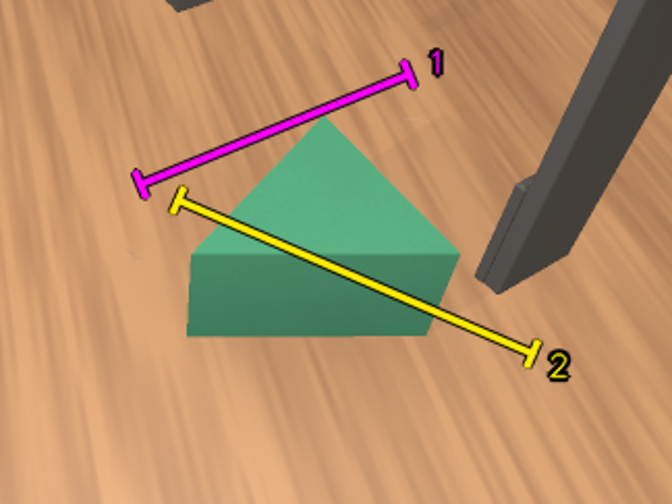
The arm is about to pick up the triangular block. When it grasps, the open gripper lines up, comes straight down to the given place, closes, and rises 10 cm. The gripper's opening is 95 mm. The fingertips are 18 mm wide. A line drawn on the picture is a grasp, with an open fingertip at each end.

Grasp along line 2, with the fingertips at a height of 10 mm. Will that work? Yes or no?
Yes
